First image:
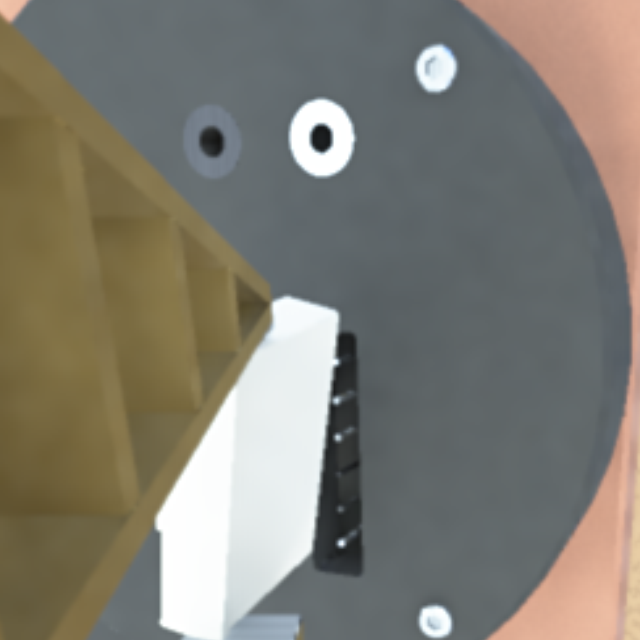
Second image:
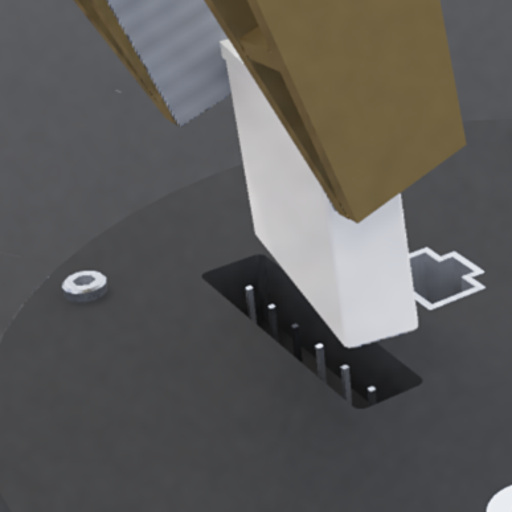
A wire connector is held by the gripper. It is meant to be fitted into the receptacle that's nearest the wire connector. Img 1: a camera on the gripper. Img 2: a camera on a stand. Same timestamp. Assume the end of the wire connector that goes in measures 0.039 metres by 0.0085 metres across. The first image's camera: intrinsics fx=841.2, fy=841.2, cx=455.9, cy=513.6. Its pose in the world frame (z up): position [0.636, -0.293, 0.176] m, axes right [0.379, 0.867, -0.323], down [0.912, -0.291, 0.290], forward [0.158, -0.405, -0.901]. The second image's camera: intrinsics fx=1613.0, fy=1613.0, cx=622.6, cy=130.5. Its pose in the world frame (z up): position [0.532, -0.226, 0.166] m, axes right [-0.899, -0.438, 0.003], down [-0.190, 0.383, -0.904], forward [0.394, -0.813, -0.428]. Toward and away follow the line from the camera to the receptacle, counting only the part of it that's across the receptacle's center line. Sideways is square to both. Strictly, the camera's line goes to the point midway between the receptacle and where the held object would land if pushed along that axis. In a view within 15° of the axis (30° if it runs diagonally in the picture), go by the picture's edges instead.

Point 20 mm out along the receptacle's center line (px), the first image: (267,491)
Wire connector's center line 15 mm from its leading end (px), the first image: (244,470)
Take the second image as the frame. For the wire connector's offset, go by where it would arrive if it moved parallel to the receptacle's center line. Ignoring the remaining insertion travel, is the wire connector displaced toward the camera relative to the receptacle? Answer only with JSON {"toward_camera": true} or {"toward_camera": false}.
{"toward_camera": true}
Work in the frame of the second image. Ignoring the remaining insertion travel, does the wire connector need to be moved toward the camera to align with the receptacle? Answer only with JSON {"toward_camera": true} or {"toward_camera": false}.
{"toward_camera": false}
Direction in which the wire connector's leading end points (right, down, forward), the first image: [0.32, -0.41, 0.86]
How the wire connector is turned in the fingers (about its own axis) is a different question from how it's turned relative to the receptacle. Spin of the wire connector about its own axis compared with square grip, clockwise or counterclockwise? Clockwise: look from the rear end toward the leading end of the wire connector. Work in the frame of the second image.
Clockwise
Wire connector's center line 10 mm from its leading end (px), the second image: (319,200)
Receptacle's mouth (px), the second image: (306,325)
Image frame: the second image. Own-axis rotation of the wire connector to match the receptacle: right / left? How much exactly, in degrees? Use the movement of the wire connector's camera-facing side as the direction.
13 degrees right
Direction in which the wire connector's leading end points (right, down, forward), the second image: [0.08, 0.94, 0.34]
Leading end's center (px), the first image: (298,433)
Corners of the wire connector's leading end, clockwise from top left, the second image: (254,234), (318,218), (420,329), (346,350)
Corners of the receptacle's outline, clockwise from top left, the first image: (301,329), (356,332), (363,577), (313,570)
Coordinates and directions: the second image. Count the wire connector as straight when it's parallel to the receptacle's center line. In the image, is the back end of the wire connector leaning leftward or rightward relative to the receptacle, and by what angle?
Leftward, 3°
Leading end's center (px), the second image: (331,278)
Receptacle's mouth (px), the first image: (333,458)
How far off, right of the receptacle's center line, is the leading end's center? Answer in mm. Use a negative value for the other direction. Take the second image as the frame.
3.5
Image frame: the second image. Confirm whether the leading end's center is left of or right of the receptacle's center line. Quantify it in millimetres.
3.5 mm right
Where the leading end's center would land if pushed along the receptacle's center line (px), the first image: (327,421)
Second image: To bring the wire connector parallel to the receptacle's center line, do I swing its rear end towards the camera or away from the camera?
Towards
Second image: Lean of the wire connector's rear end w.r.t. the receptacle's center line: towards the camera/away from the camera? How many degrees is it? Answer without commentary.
6 degrees away
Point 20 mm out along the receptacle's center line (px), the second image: (292,181)
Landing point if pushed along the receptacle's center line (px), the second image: (336,343)
